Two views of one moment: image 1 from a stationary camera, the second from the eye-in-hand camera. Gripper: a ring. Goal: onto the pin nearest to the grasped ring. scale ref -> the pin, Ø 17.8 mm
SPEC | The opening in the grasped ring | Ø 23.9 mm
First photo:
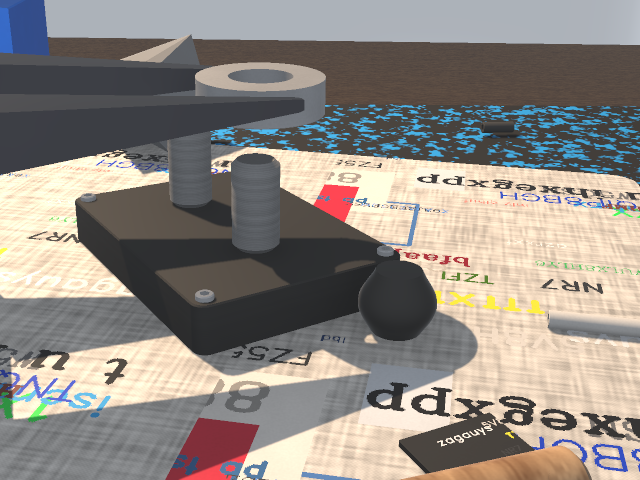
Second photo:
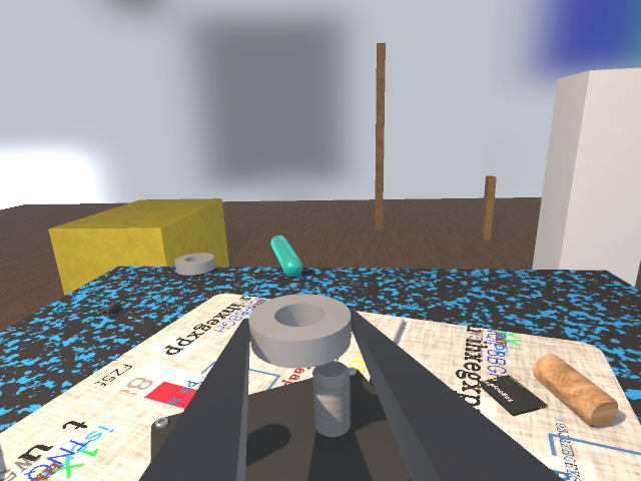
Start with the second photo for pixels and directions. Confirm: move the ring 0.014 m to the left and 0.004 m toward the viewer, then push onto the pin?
No. That move goes the wrong way. Shift the ring 0.014 m to the right and 0.004 m toward the viewer. Then push it straight on.
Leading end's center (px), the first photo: (261,111)
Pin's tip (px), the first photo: (255,158)
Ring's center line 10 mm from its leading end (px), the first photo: (260,85)
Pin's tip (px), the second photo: (331,368)
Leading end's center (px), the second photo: (301,339)
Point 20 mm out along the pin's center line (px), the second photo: (329,330)
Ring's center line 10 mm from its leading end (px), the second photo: (300,321)
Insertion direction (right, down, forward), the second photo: [0.04, 0.95, 0.30]
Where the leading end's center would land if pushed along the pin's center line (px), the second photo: (302,364)
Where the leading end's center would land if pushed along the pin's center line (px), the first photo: (261,147)
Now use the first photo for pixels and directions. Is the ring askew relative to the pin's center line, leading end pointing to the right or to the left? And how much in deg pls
0 degrees
